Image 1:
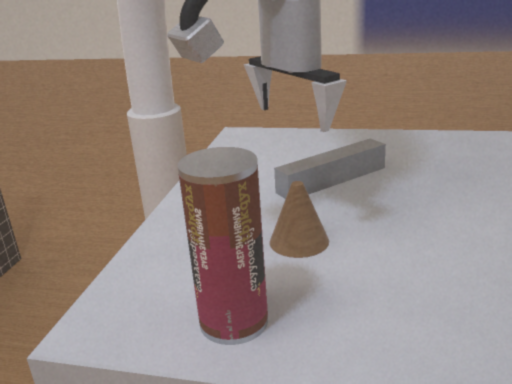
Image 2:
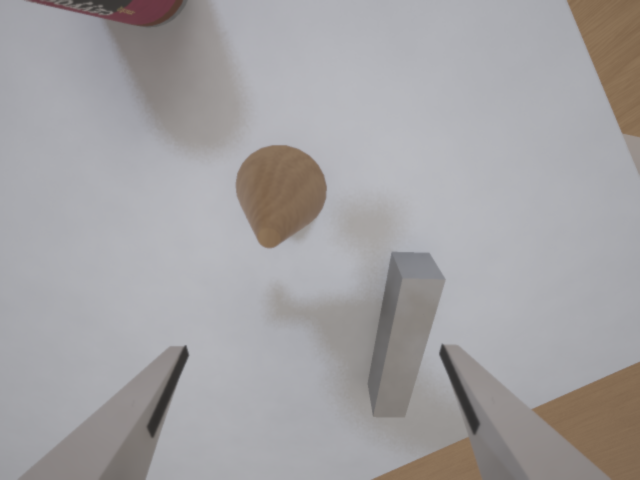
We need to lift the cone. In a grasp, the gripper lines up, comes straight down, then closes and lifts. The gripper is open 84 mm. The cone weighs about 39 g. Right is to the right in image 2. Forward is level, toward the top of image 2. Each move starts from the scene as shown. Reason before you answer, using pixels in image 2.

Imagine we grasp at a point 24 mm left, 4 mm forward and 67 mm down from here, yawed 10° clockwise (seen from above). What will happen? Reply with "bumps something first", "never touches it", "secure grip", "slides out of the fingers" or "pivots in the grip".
Open fingertips: [184, 228] and [347, 253]
Their height above the table: 48 mm
Way in: clear.
The fingers overlap it by 9 mm from their tips.
They meet a corner or a slope.
That's too steep for friction to hold.
Answer: slides out of the fingers

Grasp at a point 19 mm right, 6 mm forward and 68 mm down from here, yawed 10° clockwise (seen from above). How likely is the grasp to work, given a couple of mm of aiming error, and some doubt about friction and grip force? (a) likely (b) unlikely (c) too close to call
Open fingertips: [269, 224] and [428, 248]
Their height above the table: 47 mm
Way in: a finger hits the cone at [265, 233].
Answer: b

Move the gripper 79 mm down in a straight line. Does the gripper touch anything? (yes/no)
Path of the gripper's tip: [314, 349] to [314, 236]
Height above the table: 115 mm to 36 mm
Nothing is in the way.
Answer: no

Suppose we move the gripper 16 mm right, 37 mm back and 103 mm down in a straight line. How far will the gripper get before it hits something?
Path of the gripper's tip: [314, 349] to [339, 266]
Height above the table: 115 mm to 12 mm
After 90 mm, a finger hits the solid steel bar at [404, 278].
Answer: About 90 mm

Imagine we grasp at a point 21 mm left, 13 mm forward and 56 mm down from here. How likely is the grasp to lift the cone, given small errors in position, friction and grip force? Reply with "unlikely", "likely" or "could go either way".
Open fingertips: [178, 235] and [358, 235]
Their height above the table: 59 mm
Way in: clear.
The fingers overlap it by 3 mm from their tips.
Width at the pads: 12 mm
Once gripped, the pads press on it about 20° from head-on.
Weight: about 39 g
Center of mass: [278, 202], 0 mm horizontally from the middle of where it's gripped
The pads can hold that.
Answer: likely

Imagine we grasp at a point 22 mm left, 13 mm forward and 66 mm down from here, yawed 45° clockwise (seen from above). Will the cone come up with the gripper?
Open fingertips: [200, 166] and [328, 275]
Their height above the table: 48 mm
Way in: clear.
The fingers overlap it by 14 mm from their tips.
Width at the pads: 20 mm
Once gripped, the pads press on it about 20° from head-on.
Weight: about 39 g
Center of mass: [278, 202], 1 mm horizontally from the middle of where it's gripped
The pads can hold that.
Answer: Yes.

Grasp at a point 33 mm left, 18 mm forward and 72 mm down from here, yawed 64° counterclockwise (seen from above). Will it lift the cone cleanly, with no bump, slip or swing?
Open fingertips: [224, 273] and [283, 135]
Their height above the table: 42 mm
Way in: clear.
The fingers overlap it by 8 mm from their tips.
They only catch its edge, so the first finger pushes it aside.
Answer: No
